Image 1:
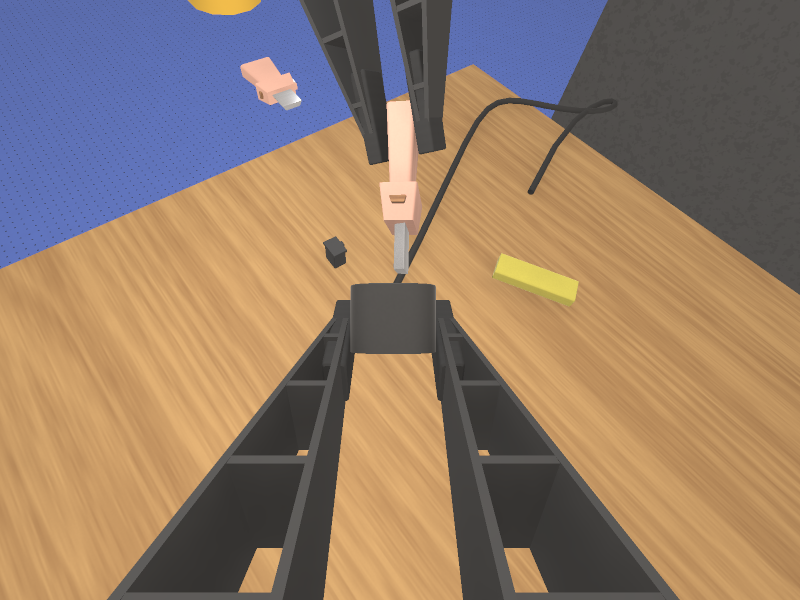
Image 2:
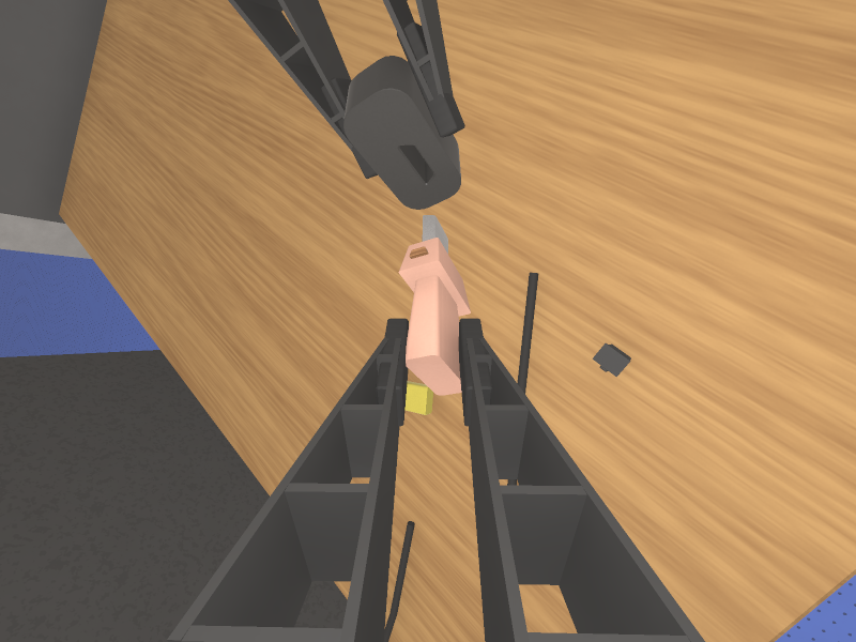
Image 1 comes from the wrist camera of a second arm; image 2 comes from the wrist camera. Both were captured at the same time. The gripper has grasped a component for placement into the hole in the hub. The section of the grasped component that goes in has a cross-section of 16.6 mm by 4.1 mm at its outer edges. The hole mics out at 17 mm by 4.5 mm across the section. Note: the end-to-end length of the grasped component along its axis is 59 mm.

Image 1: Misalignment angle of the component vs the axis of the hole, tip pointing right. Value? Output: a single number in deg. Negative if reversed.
-1
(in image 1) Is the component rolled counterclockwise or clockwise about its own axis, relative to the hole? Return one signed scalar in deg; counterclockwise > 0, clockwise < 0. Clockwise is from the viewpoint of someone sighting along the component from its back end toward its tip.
-8
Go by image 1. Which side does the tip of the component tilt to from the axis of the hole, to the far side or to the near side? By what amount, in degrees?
0°
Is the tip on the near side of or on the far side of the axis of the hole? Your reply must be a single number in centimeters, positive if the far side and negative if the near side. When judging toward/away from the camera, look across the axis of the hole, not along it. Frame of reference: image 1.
+2.09
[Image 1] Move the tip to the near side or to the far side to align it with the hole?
Near side
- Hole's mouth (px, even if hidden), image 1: [386, 291]
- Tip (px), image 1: [400, 271]
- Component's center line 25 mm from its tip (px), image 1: [402, 207]
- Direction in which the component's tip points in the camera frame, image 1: [-0.02, 1.00, -0.04]
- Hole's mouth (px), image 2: [418, 163]
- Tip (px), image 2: [436, 228]
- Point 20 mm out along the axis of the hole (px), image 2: [418, 205]
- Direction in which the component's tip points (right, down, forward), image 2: [0.01, -0.86, 0.52]
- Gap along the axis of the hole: 0.92 cm
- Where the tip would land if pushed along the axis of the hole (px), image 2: [436, 210]
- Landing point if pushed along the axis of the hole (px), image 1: [400, 295]
